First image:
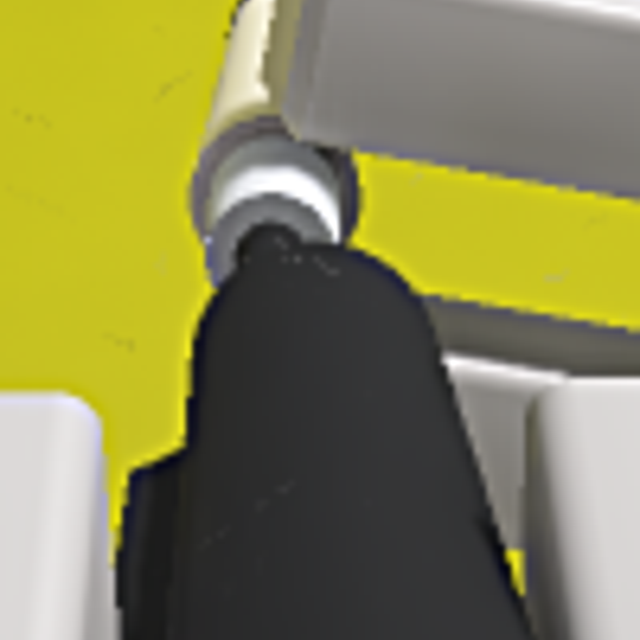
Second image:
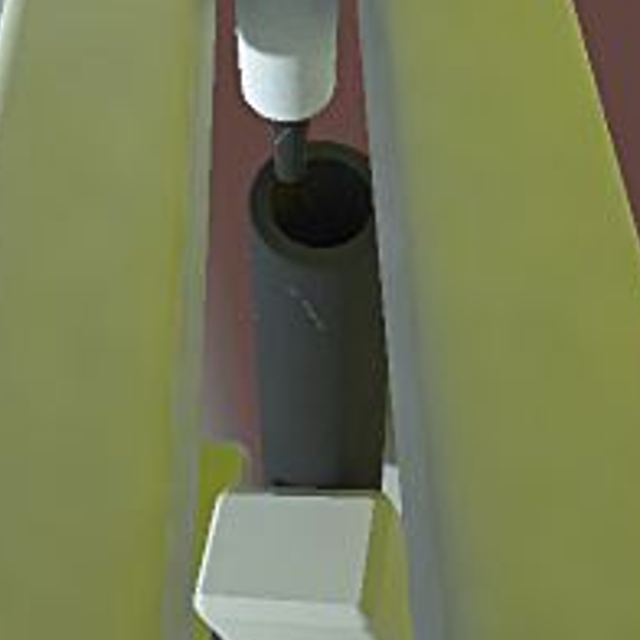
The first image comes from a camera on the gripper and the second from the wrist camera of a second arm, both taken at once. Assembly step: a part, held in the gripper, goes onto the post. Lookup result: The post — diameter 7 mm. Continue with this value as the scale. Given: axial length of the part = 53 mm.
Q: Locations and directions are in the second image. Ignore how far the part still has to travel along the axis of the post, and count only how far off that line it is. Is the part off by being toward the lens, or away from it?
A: Toward the lens, 2.4 mm.
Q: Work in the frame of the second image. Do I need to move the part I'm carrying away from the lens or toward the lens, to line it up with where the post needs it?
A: I need to move it away from the lens.
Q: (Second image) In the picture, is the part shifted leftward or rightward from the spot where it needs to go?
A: It's shifted rightward.
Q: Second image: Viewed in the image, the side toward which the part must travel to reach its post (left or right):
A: Left
